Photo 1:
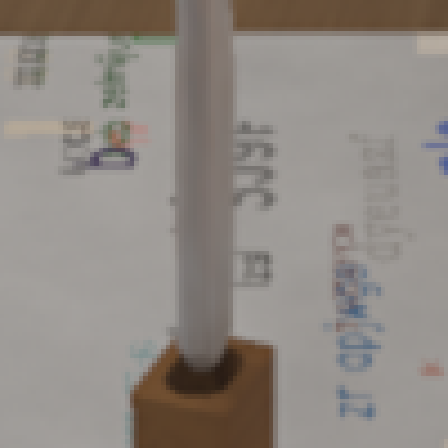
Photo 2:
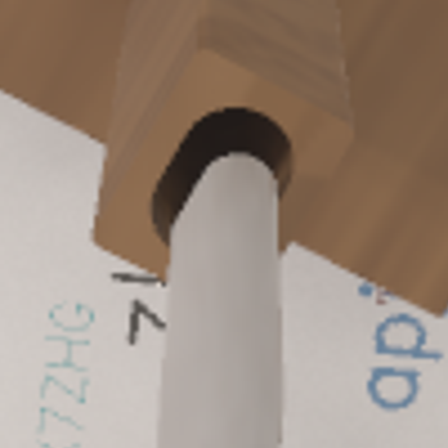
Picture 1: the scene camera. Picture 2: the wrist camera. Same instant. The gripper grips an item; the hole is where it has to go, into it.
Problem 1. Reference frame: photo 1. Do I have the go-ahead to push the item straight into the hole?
Yes. It's lined up and straight, so guide it straight in.
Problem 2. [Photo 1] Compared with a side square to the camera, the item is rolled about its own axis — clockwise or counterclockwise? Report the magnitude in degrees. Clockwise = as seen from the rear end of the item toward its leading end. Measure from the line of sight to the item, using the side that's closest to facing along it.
23 degrees clockwise
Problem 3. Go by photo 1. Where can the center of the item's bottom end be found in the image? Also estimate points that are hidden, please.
x=205, y=358
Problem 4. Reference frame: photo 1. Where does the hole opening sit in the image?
x=204, y=370
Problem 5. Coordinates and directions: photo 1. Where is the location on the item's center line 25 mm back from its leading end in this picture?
x=204, y=204
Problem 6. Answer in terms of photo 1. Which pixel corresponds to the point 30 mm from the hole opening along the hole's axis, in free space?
x=203, y=186
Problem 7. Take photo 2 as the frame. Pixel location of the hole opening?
x=222, y=185
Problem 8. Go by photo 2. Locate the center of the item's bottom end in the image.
x=223, y=197
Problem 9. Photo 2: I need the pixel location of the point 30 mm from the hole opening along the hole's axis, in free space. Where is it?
x=219, y=325
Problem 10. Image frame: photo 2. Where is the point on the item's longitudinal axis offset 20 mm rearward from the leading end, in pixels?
x=222, y=288
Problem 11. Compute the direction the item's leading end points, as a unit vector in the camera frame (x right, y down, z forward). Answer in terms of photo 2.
[-0.01, -0.34, 0.94]
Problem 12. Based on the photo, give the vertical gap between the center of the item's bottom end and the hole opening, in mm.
2
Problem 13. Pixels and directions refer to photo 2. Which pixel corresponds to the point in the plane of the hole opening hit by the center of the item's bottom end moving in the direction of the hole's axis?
x=224, y=188
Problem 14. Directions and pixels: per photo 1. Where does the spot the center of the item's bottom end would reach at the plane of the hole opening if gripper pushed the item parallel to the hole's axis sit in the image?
x=205, y=371
